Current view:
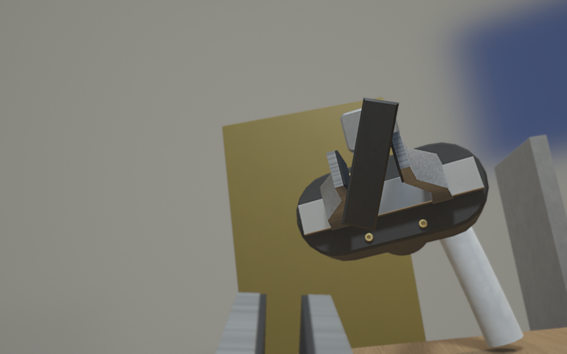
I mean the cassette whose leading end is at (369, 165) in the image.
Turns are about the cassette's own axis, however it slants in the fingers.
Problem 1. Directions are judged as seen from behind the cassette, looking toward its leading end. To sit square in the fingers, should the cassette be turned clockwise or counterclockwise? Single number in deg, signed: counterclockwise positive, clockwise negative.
-26.6
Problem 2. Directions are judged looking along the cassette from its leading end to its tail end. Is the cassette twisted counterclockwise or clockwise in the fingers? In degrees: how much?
Clockwise, 26.6°
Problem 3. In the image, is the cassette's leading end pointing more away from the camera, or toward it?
Toward
